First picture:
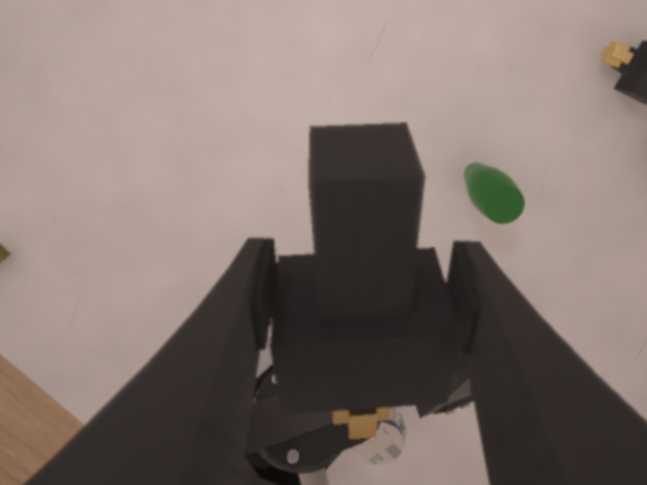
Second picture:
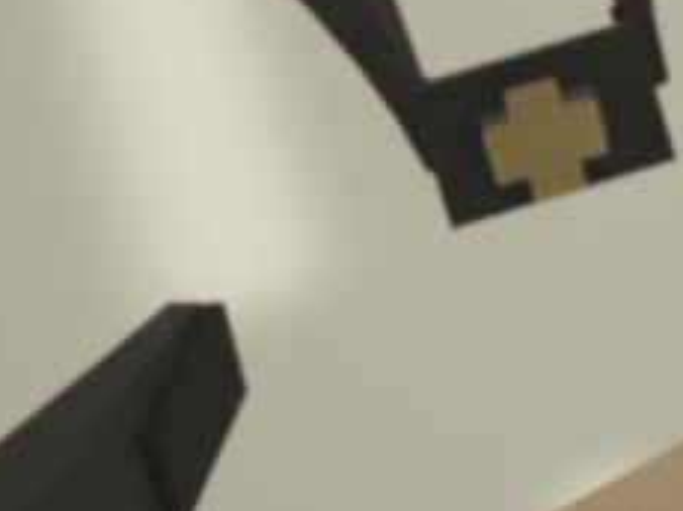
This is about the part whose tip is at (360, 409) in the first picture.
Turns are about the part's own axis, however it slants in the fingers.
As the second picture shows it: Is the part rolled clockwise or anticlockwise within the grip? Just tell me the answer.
clockwise
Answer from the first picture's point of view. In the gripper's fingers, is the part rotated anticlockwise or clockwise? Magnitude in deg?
4 deg anticlockwise
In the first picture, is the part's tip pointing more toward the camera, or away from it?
away
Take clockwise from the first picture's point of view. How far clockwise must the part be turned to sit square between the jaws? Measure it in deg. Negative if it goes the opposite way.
4
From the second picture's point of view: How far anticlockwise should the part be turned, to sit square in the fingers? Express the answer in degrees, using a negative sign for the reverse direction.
4
